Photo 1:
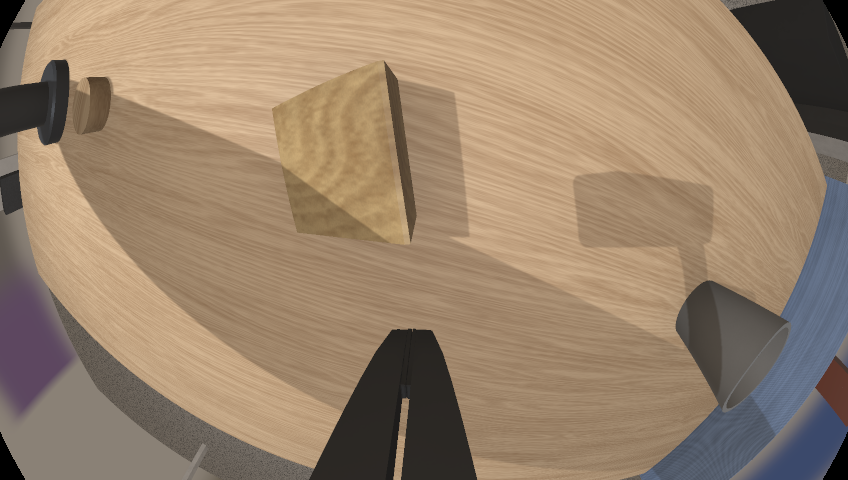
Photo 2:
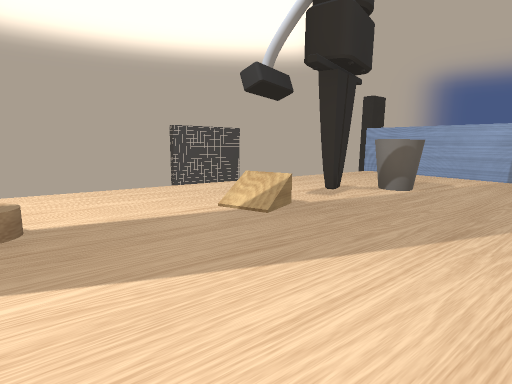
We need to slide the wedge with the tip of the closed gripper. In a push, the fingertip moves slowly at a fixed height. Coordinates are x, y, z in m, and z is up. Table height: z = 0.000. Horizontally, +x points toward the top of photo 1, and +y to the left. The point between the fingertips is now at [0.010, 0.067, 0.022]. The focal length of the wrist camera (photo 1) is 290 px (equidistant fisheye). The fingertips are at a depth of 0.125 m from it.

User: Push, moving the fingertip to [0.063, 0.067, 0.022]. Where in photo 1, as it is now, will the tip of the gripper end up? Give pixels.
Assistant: [408, 221]

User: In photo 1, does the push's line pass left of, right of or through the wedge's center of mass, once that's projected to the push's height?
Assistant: Right of it

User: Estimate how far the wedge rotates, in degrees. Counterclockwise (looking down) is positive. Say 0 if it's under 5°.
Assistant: 6
